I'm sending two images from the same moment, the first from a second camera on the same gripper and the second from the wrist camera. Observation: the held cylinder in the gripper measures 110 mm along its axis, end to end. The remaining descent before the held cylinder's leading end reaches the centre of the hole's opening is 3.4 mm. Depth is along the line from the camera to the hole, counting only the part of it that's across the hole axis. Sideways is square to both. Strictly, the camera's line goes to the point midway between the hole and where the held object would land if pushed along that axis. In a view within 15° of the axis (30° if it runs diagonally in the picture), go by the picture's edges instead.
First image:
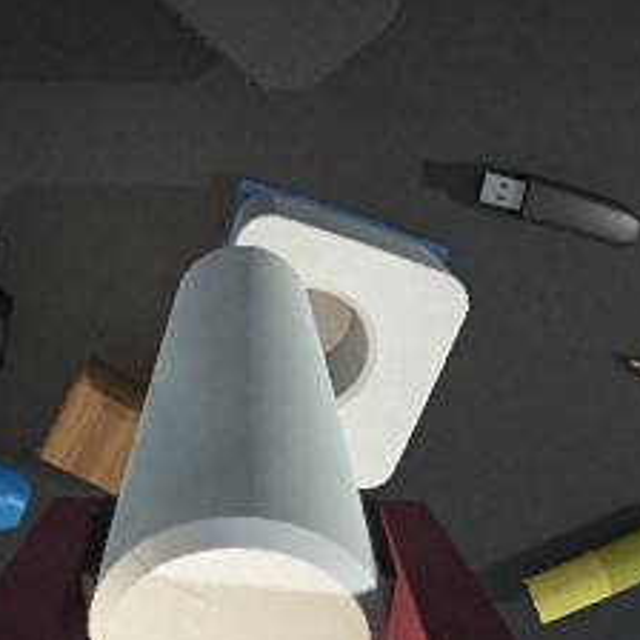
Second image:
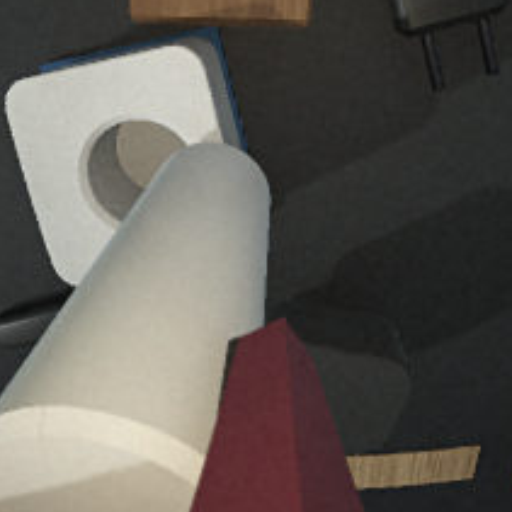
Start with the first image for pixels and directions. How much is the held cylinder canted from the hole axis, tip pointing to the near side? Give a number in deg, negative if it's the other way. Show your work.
If it were straight, the held cylinder would be seen about 17° from end-on
It's seen about 17° from end-on
Its tail end leans 17 - 17 = 0°
Final answer: 0

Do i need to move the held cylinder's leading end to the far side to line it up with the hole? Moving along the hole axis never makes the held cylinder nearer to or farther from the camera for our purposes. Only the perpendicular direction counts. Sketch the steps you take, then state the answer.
The first image: tip at [242, 306], hole at [305, 352]
The second image: tip at [212, 195], hole at [140, 177]
Let g be the gap along the axis, d the offset away from the first image's camera, and s the offset to the right in the first image
s ≈ -13.6 mm
In the first image it looks -13.4 mm out along the axis: 0.37 g + 0.92 d + 0.1 s = -13.4
In the second image it looks -7.5 mm out along the axis: 0.36 g - 0.24 d + 0.9 s = -7.5
Solving: g = 3.5 mm, d = -14.5 mm
Final answer: Yes
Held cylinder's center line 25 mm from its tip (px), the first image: [241, 343]
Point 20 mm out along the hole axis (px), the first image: [312, 385]
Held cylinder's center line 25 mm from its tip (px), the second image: [199, 231]
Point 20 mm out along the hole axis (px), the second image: [121, 201]
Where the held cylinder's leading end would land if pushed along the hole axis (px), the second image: [213, 191]
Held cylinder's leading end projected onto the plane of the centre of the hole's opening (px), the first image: [242, 301]

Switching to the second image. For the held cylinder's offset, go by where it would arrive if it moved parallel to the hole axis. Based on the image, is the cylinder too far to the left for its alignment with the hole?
No

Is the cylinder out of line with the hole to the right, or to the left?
right
